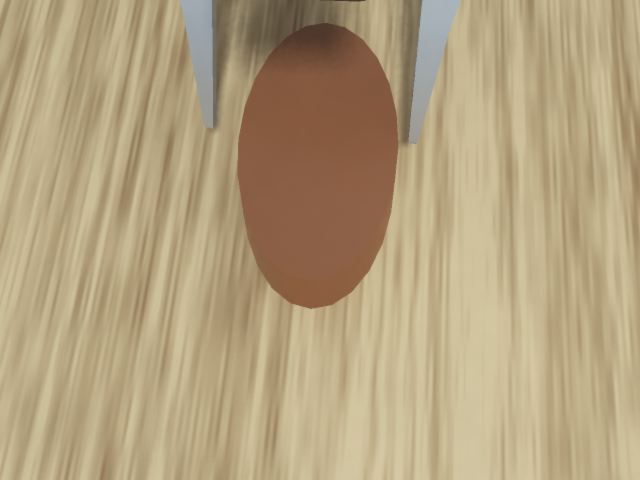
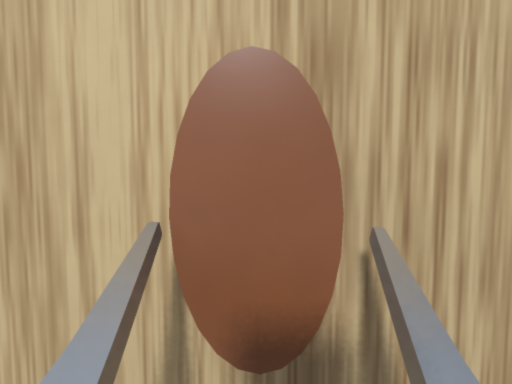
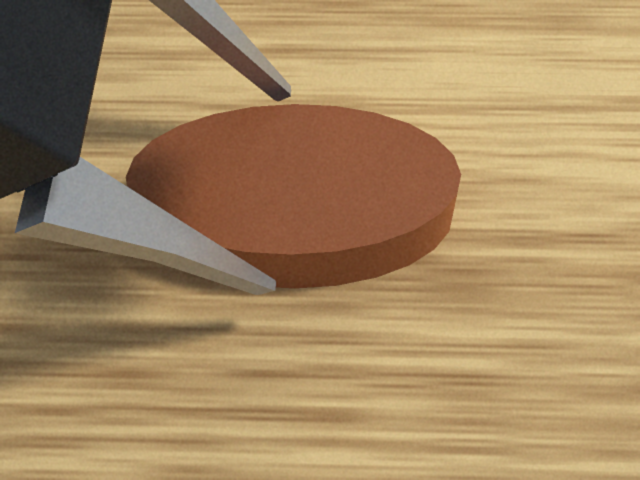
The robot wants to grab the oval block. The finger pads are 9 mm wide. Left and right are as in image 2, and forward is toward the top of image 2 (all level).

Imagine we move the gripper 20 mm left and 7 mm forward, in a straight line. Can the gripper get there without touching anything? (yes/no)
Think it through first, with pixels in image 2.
Path of the gripper's tip: (264, 230) to (217, 214)
Height above the table: 29 mm to 29 mm
After 14 mm, a finger hits the oval block at (341, 216).
Answer: no
